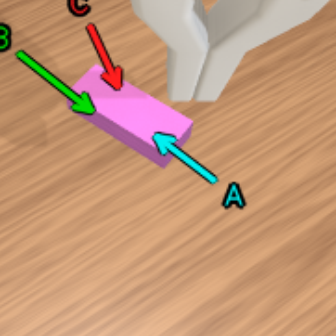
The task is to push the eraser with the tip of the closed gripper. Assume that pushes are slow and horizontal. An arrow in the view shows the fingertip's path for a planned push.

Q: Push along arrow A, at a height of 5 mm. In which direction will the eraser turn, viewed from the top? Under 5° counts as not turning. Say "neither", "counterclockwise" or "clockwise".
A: neither
